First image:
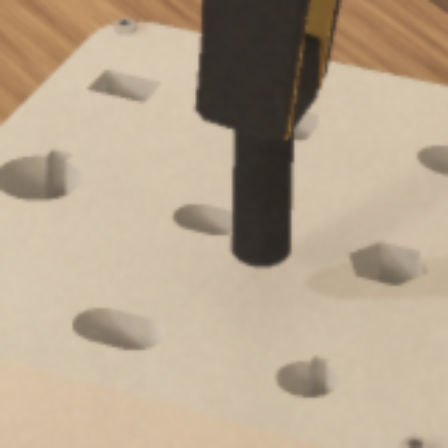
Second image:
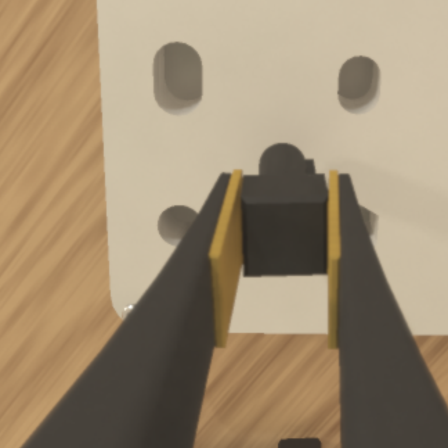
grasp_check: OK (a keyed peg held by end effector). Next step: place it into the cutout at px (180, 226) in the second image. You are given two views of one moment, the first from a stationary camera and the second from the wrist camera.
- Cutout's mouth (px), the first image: (307, 379)
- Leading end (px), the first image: (260, 254)
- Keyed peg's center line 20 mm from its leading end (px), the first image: (263, 159)
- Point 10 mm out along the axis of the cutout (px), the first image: (309, 331)
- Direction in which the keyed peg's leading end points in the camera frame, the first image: [0.02, 0.92, 0.38]
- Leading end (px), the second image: (282, 164)
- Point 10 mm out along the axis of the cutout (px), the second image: (174, 242)
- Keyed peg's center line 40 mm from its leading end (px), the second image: (285, 230)
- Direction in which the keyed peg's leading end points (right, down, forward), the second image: [-0.07, -0.28, 0.96]
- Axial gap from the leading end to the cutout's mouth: 6.8 mm
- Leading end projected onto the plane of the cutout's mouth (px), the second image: (282, 155)
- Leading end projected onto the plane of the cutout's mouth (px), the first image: (259, 285)
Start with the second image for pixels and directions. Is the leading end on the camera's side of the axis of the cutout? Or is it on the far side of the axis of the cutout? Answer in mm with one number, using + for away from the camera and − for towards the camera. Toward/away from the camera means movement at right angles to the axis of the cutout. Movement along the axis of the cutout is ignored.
-23.2
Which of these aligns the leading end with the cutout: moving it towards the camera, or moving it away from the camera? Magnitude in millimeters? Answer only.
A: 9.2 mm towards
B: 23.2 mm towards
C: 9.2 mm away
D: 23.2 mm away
D
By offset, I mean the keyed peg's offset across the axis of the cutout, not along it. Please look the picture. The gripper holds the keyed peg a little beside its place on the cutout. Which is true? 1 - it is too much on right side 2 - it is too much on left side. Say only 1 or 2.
1
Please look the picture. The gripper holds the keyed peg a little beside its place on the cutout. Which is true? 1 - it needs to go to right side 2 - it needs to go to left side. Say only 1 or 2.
2
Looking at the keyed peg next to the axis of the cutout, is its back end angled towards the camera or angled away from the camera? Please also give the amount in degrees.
Towards, 1 degree
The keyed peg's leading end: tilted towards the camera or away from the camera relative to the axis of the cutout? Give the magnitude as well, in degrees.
Away, 1 degree
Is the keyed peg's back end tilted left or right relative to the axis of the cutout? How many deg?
Right, 1 degree
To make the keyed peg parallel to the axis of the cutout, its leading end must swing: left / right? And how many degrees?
Right, 1 degree
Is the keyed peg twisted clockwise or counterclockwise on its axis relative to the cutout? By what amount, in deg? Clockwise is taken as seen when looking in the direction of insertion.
Counterclockwise, 2 degrees
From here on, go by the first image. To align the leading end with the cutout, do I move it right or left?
Right
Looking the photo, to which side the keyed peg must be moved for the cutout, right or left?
Right
